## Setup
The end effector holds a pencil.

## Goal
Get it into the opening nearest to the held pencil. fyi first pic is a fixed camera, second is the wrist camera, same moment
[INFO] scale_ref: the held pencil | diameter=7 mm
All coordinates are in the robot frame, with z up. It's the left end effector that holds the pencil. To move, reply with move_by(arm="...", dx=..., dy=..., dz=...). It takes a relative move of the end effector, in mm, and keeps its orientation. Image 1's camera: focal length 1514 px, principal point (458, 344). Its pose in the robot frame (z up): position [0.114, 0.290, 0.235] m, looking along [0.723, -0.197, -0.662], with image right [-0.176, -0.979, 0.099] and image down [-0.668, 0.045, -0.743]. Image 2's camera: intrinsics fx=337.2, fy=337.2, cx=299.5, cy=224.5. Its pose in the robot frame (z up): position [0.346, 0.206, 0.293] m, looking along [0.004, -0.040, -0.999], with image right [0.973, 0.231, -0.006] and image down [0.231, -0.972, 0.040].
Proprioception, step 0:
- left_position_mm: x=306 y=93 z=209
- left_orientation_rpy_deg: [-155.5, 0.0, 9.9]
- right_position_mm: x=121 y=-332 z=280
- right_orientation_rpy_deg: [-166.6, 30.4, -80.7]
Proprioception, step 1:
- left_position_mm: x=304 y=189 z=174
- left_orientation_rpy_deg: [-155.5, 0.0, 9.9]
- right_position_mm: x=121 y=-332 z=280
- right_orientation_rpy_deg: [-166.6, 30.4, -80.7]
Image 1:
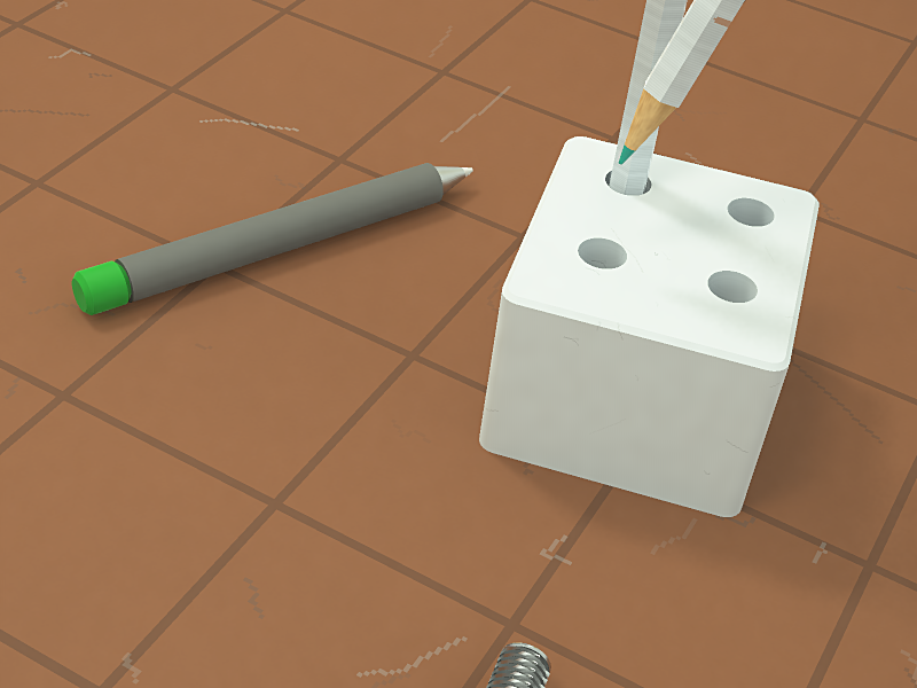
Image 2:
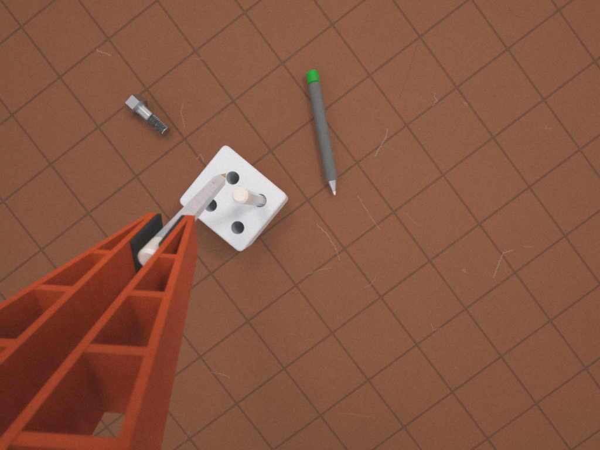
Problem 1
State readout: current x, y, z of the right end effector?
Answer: x=121 y=-332 z=280

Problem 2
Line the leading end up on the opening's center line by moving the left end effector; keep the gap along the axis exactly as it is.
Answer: move_by(arm="left", dx=0, dy=0, dz=0)
